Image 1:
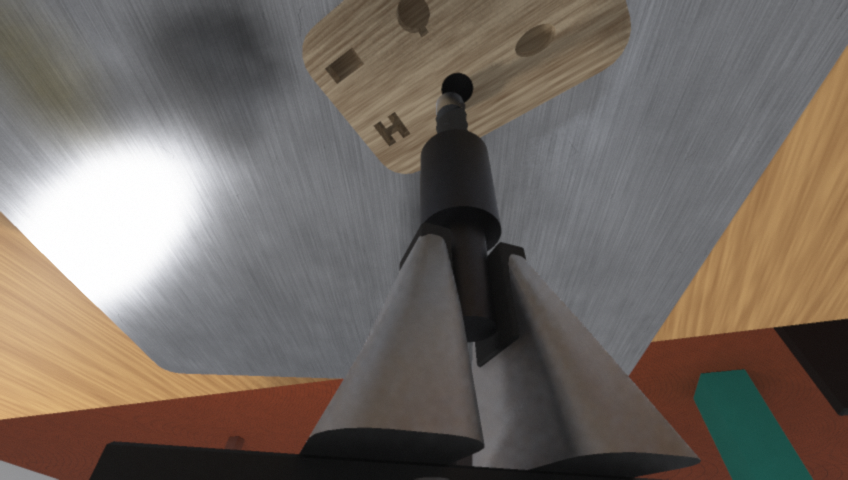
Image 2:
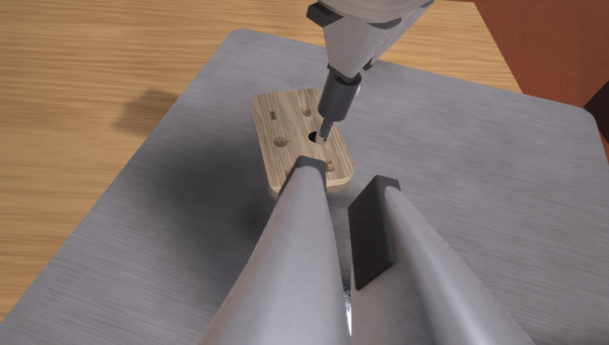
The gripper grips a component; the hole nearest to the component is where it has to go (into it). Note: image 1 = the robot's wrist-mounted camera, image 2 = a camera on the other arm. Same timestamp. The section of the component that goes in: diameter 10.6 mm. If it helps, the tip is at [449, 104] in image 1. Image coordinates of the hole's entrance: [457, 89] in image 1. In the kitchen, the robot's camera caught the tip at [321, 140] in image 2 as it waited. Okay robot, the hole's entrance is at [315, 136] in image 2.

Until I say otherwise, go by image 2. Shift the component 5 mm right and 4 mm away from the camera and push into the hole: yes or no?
No. That move goes the wrong way. Tilt the component's rear end 8 degrees left, pivoting on its tip. Move the component 5 mm left and 4 mm away from the camera. Then push it straight in.
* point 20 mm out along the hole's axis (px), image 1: [457, 111]
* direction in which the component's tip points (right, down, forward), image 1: [0.00, -0.77, 0.64]
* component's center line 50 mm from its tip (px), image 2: [338, 93]
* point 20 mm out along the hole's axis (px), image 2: [317, 119]
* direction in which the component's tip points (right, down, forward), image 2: [-0.21, 0.59, 0.78]
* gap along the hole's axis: 1 mm
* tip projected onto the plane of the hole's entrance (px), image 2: [320, 141]
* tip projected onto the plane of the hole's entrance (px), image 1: [449, 103]
